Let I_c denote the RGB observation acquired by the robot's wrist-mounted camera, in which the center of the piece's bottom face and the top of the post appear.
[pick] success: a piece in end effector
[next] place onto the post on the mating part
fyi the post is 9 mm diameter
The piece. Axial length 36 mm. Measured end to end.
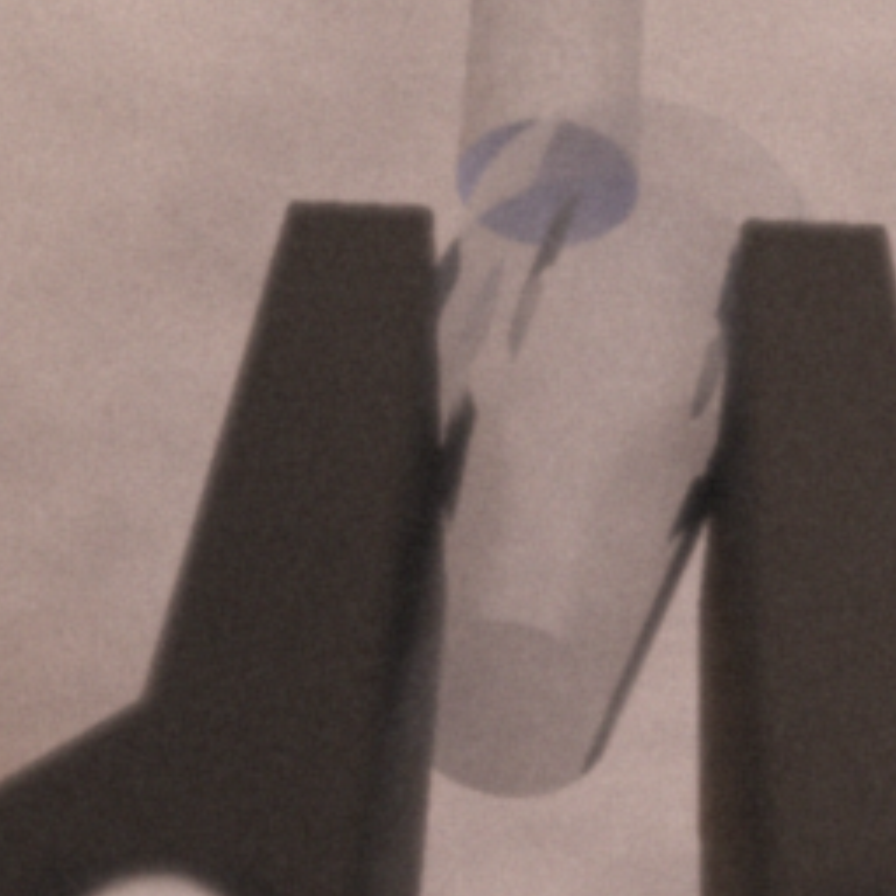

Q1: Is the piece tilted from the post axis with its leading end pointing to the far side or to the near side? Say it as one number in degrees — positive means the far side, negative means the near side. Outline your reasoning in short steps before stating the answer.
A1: If it were straight, the piece would be seen about 49° from end-on
It's seen about 25° from end-on
Its rear end leans 49 - 25 = 24° to the near side, so its leading end points to the far side
So: +24
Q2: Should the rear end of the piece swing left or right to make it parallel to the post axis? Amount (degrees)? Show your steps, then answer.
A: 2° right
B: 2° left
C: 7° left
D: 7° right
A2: Leading end at [639, 271]
30 mm back along its center line: [534, 608]
If it were straight, that would be at [624, 837]
The difference has a component of 100.3 px left
At about 25.78 px/mm, that's 100.3 / 25.78 = 3.9 mm
Its rear end leans asin(3.9 / 30) = 7° that way, so its leading end points right
So: D
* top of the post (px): [547, 185]
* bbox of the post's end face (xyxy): [456, 119, 639, 246]
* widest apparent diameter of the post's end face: 184 px
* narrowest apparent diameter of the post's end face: 127 px
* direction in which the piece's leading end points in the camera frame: [0.15, -0.56, 0.82]
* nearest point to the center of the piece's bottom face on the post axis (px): [543, 269]
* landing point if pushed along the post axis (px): [642, 187]
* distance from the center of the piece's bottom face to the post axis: 4.6 mm
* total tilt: 26°
